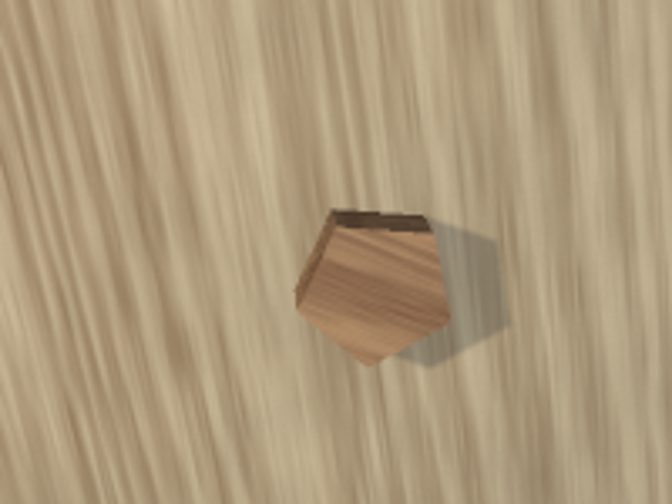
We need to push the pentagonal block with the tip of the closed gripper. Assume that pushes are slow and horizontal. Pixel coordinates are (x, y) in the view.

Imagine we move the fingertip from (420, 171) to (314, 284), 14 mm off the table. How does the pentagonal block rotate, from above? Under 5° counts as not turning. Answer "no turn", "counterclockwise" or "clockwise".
counterclockwise
